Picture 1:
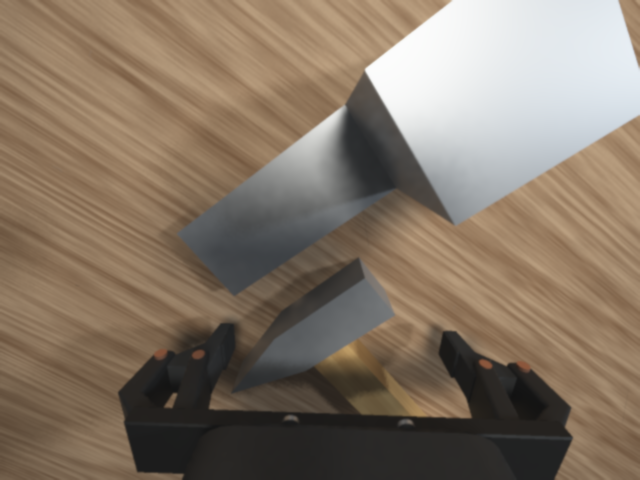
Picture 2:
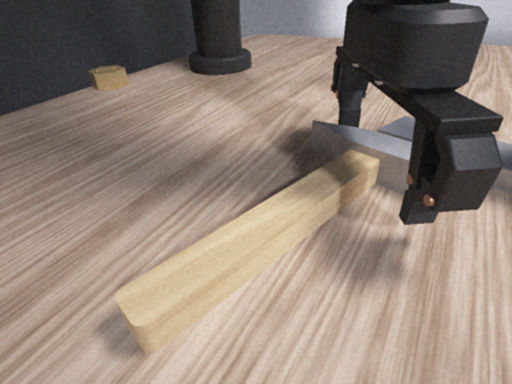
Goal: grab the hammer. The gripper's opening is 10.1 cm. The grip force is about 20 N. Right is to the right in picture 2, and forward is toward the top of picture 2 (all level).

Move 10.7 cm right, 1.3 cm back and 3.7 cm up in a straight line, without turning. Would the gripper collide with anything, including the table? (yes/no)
no
